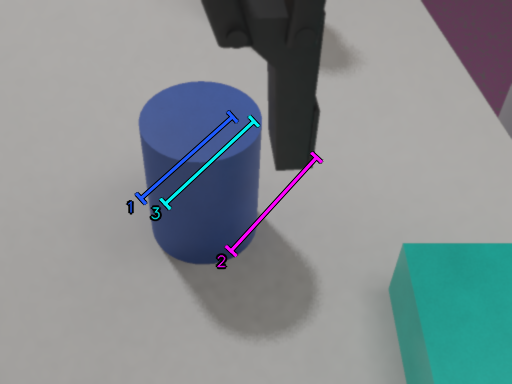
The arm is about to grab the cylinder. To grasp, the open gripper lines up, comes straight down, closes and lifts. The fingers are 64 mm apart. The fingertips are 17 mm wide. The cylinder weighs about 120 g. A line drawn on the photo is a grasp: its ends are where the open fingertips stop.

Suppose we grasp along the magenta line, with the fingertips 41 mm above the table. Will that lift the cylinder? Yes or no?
No
